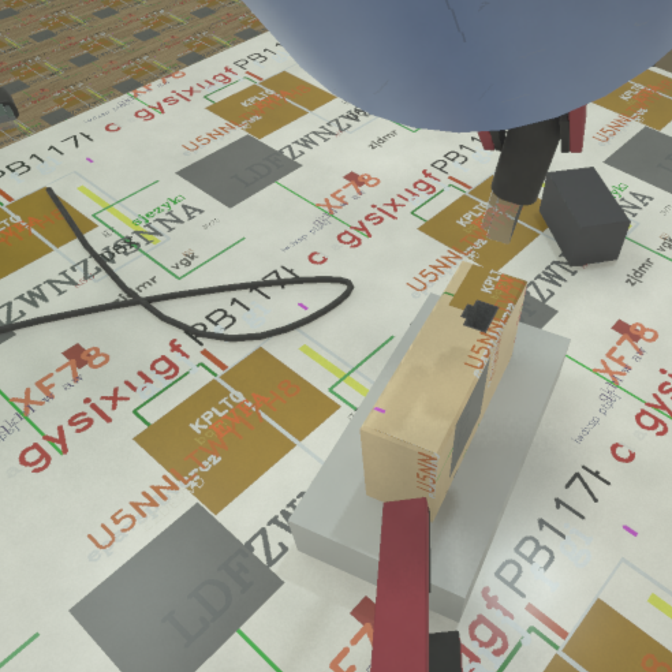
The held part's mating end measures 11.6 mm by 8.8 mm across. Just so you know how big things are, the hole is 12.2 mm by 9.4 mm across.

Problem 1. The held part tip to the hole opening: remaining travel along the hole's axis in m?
0.0417 m
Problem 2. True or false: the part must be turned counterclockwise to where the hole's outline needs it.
False
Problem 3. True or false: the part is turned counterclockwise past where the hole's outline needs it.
True
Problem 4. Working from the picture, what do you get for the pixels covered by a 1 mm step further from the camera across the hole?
2.1
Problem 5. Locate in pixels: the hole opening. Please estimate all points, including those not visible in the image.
(481, 316)
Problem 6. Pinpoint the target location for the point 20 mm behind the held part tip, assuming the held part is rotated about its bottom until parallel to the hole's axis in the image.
(510, 166)
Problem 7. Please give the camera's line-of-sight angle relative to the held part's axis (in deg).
52
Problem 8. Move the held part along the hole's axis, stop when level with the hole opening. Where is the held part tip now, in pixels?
(485, 329)
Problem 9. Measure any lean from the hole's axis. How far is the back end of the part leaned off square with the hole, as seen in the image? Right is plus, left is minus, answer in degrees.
8°
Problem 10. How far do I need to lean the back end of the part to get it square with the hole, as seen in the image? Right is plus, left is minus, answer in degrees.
-8°
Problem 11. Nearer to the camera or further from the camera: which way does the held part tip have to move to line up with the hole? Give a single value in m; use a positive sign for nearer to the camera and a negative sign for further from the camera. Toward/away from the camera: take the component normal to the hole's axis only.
-0.0058
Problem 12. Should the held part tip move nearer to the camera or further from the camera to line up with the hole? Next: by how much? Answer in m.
0.0058 m further
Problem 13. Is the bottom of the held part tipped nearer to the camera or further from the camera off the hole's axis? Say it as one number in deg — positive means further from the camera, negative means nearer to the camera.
0
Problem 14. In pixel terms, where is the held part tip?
(500, 228)
